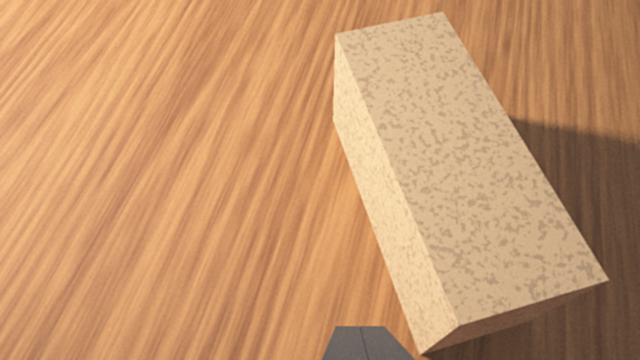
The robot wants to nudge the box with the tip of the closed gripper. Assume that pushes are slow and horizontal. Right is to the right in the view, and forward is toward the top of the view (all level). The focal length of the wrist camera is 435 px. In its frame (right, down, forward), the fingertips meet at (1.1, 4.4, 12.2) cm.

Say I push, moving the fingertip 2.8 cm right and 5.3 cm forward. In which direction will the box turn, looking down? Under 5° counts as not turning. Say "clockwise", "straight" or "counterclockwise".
counterclockwise
